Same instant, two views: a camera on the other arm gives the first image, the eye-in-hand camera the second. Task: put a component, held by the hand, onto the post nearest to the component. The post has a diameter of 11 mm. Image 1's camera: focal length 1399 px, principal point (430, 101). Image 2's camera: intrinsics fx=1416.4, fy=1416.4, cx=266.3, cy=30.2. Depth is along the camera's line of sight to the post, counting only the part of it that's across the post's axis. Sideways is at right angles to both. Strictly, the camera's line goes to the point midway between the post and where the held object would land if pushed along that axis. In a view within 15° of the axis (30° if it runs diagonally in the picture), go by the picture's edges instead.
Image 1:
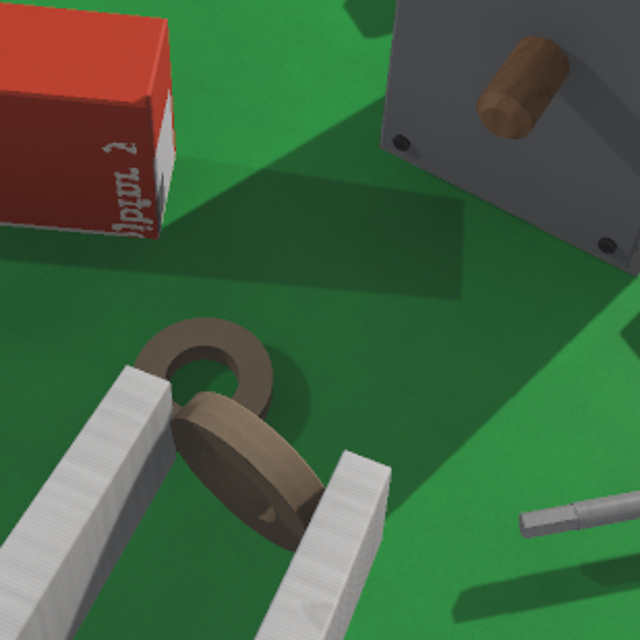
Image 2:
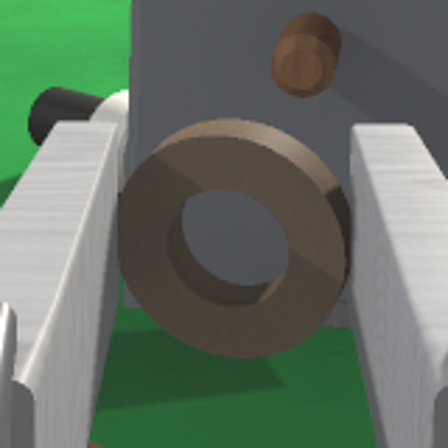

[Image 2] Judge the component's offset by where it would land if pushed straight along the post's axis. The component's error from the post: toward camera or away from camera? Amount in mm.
Toward camera, 1.3 mm.
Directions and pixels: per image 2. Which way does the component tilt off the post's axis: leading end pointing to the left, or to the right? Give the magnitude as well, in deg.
7.1 deg right
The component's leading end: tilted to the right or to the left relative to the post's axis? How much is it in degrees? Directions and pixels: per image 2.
7.1 deg right
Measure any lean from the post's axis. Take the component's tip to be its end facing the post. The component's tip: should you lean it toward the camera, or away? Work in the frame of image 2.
away
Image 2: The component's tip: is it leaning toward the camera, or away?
toward
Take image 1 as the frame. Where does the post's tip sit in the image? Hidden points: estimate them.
(498, 123)
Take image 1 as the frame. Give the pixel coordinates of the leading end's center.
(264, 458)
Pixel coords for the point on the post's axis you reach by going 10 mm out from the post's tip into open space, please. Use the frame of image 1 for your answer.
(472, 160)
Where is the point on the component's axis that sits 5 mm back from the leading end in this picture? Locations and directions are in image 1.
(240, 483)
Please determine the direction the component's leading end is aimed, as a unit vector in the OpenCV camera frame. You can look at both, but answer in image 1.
[0.61, -0.61, 0.51]
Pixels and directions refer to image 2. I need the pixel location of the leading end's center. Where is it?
(240, 228)
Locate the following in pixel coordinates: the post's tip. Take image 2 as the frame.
(301, 69)
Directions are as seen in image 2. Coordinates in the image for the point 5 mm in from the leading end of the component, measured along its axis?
(228, 247)
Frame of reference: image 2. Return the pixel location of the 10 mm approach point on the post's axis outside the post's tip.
(295, 85)
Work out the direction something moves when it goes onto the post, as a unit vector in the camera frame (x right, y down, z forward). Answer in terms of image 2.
[0.12, -0.23, 0.97]
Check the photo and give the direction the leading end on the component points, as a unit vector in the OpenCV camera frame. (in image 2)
[0.26, -0.28, 0.92]
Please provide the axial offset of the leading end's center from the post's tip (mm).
75.7
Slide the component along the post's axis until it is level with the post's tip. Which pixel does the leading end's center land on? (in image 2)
(301, 61)
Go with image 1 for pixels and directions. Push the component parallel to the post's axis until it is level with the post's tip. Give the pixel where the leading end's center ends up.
(500, 118)
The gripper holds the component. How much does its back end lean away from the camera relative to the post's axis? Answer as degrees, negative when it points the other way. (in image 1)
5.4
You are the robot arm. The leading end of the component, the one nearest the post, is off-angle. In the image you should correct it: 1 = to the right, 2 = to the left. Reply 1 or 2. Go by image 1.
2
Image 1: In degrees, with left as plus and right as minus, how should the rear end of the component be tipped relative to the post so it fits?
-7.3°
